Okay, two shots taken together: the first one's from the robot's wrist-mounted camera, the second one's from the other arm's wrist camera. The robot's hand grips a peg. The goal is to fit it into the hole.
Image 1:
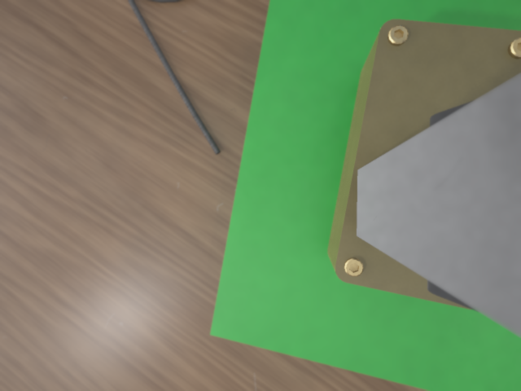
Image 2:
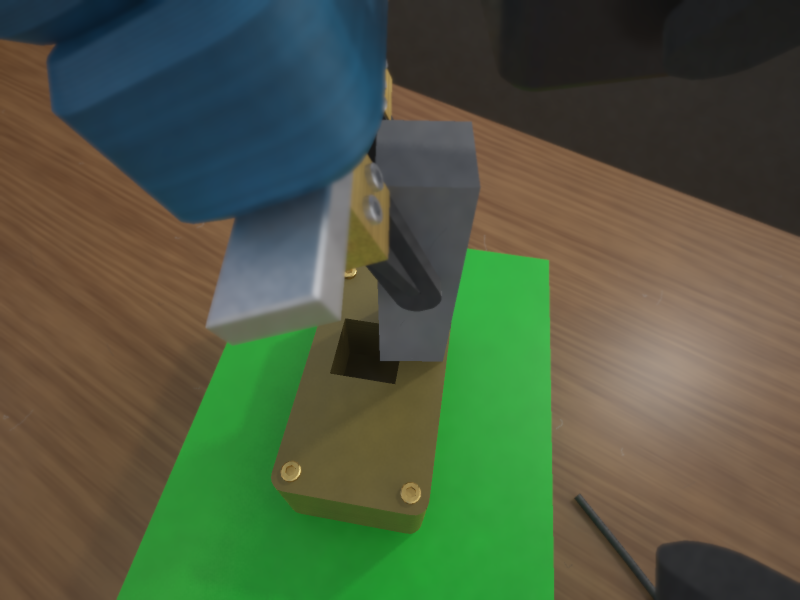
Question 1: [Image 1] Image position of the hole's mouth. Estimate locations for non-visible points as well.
(440, 183)
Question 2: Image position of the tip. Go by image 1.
(391, 203)
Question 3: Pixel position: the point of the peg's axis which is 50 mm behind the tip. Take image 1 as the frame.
(486, 204)
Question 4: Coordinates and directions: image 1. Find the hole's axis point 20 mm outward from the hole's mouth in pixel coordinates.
(477, 180)
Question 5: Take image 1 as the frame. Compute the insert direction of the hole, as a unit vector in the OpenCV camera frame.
[0.14, 0.00, 0.99]
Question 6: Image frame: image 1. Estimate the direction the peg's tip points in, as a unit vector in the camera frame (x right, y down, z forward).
[0.14, 0.02, 0.99]
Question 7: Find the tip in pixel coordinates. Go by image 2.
(411, 333)
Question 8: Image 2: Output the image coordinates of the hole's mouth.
(369, 349)
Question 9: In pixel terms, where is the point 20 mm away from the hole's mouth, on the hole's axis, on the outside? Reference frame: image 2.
(367, 318)
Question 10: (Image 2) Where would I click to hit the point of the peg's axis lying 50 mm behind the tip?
(419, 236)
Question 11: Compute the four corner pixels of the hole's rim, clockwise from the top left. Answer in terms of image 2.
(345, 318), (405, 327), (395, 384), (329, 373)
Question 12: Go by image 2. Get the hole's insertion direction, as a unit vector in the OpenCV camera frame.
[-0.02, 0.57, 0.82]
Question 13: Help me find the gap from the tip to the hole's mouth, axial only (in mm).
0.3 mm
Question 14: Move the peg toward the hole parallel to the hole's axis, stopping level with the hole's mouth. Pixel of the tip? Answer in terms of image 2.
(411, 334)
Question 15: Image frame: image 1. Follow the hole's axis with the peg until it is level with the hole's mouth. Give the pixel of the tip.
(391, 203)
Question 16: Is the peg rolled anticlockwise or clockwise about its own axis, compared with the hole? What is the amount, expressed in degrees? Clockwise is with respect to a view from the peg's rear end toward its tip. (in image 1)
anticlockwise, 9°
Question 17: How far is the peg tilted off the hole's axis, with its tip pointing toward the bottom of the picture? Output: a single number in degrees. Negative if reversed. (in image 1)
1
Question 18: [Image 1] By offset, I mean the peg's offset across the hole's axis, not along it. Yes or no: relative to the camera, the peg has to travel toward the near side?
No
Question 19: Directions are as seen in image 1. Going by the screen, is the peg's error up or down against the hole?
The error is down on the screen.
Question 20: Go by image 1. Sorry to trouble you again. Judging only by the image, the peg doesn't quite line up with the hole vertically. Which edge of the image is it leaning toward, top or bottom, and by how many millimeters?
Bottom, 5.5 mm
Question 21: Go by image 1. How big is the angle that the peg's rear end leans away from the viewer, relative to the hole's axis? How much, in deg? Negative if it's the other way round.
0
